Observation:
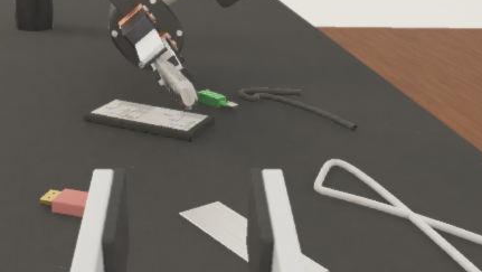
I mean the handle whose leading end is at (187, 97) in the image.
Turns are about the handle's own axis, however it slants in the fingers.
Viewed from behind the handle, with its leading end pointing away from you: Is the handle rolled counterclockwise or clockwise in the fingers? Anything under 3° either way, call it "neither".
counterclockwise

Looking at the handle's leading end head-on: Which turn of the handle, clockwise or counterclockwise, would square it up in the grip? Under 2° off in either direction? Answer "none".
counterclockwise
